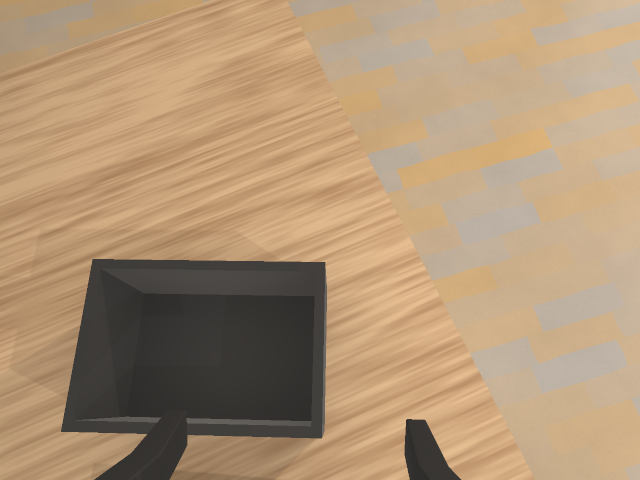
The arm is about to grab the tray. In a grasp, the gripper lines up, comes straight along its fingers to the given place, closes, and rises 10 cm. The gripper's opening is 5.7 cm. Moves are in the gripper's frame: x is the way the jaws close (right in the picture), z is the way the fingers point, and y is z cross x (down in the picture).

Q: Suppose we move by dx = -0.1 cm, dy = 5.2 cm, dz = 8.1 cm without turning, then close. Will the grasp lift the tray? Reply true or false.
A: false

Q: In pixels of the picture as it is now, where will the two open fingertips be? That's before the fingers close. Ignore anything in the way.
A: [245, 427] and [372, 432]

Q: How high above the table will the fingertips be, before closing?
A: 0.5 cm

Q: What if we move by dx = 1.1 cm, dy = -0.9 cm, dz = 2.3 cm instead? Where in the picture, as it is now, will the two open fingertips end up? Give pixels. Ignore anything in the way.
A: [245, 358] and [432, 365]
